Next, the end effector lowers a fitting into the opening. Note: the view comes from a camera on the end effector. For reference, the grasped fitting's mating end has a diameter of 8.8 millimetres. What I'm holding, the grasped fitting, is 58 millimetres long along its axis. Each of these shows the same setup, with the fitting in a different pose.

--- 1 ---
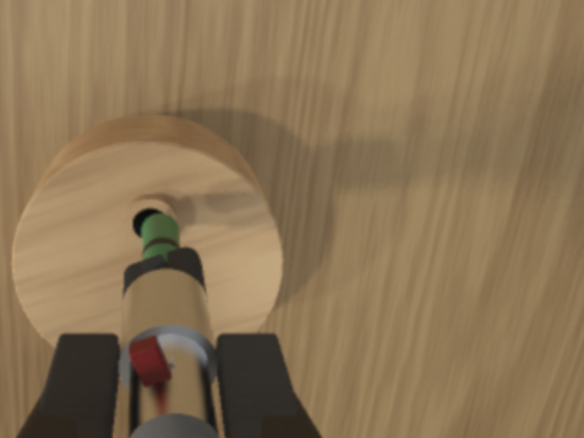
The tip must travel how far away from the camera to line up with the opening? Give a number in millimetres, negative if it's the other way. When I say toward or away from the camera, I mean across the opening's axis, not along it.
+2.0
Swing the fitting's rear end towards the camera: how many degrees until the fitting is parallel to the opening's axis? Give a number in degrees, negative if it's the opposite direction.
+1
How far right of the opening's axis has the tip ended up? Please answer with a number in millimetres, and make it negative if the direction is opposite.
+2.5
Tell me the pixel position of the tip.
(160, 229)
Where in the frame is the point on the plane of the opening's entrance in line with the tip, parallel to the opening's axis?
(160, 217)

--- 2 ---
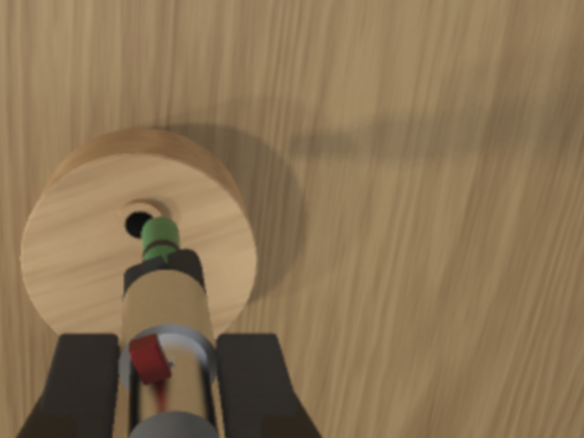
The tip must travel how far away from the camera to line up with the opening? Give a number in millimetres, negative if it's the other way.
+11.5
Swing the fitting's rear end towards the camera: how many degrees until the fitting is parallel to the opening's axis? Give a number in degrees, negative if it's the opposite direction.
0
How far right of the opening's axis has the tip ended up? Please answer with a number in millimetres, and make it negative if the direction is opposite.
+5.4
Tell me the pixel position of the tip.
(160, 232)
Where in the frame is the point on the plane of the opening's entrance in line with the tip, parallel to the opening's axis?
(161, 189)

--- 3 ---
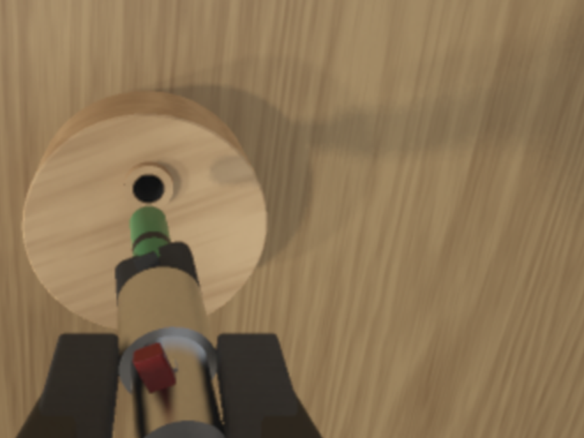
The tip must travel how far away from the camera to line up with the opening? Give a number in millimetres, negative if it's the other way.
+2.5
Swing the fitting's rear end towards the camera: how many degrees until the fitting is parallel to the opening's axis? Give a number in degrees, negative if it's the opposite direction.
+2
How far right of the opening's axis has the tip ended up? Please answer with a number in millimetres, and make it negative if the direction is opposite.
-0.5
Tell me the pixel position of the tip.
(148, 221)
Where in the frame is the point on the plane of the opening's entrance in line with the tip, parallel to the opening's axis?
(146, 180)

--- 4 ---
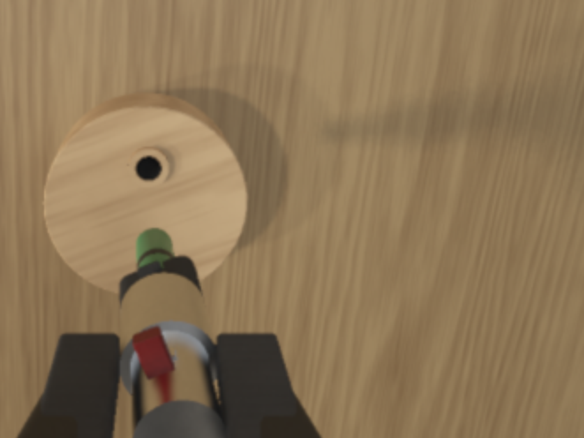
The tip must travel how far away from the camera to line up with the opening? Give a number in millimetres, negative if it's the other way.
0.0
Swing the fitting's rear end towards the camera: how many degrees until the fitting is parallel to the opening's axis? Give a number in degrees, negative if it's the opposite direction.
-2
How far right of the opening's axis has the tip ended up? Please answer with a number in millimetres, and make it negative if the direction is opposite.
-0.1
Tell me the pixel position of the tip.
(153, 244)
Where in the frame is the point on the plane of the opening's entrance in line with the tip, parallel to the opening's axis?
(148, 168)

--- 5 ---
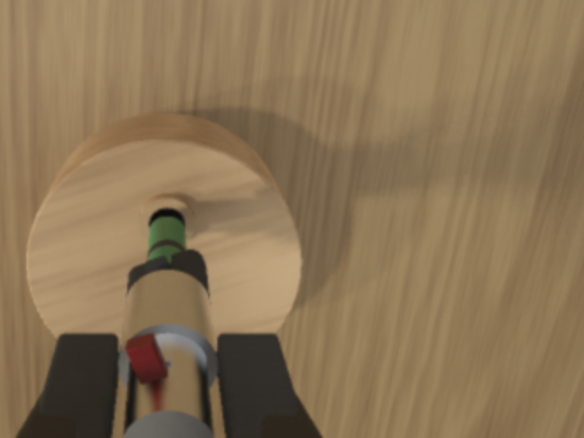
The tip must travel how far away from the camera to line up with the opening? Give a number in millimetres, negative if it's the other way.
0.0
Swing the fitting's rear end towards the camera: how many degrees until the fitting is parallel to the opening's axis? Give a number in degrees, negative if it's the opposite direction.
0
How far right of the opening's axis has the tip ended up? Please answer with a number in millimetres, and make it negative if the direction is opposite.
0.0
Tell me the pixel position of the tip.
(167, 232)
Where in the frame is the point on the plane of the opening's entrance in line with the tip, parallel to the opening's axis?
(167, 224)
